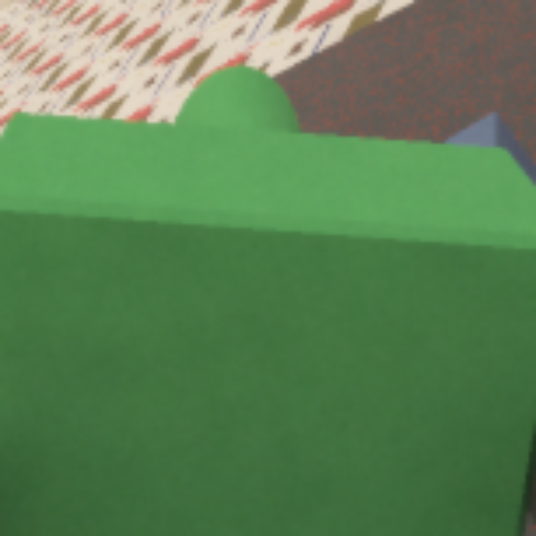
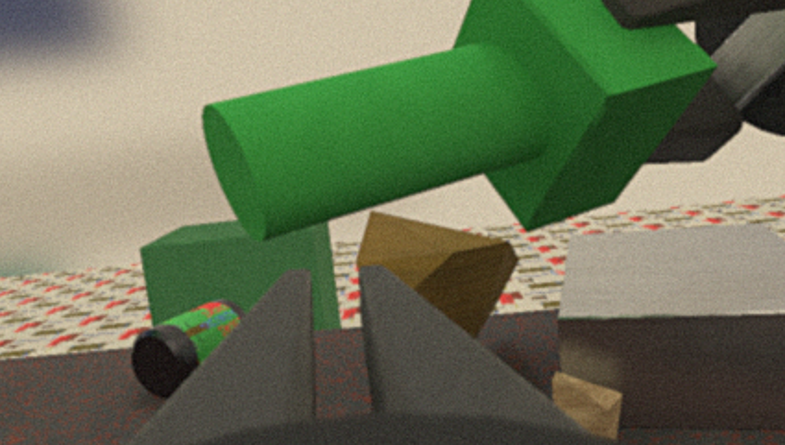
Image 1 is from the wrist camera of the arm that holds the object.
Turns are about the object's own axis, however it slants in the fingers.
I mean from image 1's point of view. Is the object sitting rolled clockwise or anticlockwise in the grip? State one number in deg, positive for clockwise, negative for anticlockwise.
7
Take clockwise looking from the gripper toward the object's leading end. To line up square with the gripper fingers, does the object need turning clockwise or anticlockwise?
Anticlockwise
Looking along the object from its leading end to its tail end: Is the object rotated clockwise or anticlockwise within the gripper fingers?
Anticlockwise
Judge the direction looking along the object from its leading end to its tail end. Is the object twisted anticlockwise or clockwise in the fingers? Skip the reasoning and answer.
Anticlockwise
